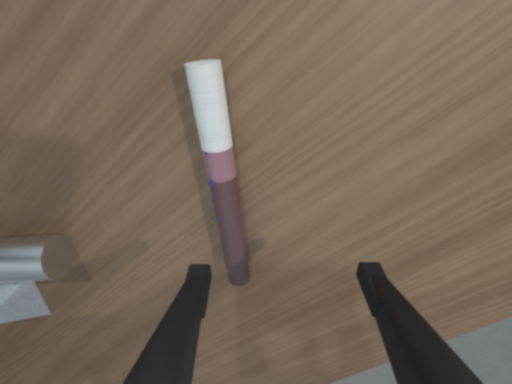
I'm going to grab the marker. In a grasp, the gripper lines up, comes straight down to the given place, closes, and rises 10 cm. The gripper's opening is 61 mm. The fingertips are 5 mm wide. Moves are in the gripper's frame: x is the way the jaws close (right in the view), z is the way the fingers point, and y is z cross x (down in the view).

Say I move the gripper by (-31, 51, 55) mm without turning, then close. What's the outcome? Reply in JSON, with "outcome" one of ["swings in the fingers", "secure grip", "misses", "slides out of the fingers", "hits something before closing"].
{"outcome": "secure grip"}

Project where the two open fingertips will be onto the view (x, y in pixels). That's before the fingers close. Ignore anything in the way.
(184, 261) and (273, 260)
